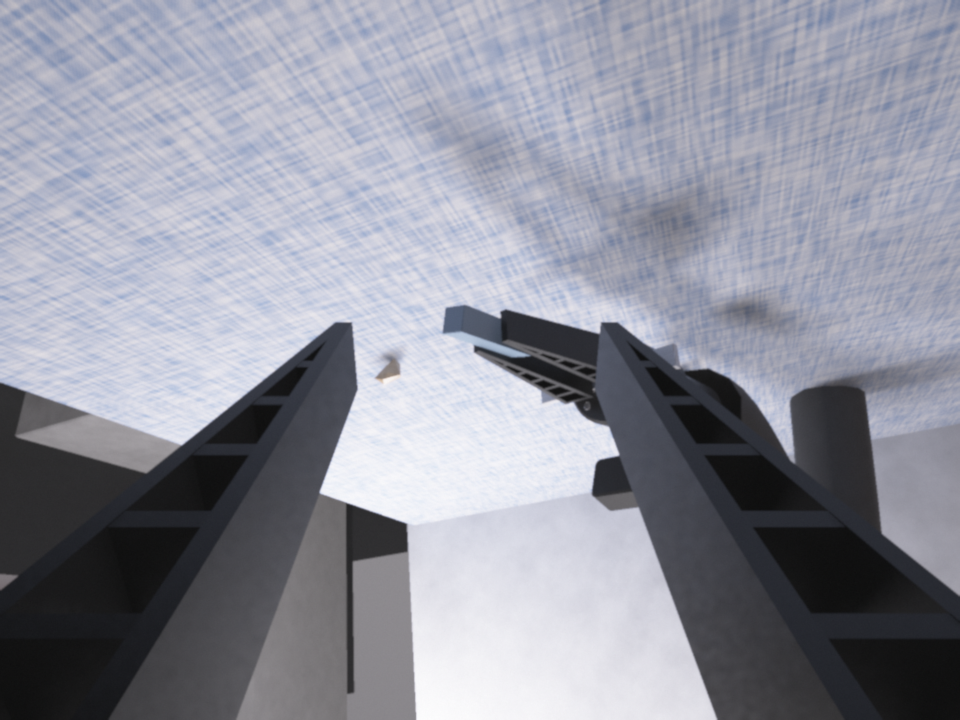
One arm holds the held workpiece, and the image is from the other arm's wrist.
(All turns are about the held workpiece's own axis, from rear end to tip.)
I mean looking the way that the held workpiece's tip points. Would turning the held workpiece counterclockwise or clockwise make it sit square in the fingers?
clockwise
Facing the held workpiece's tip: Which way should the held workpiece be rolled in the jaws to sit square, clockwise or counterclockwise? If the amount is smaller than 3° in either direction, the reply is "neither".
counterclockwise
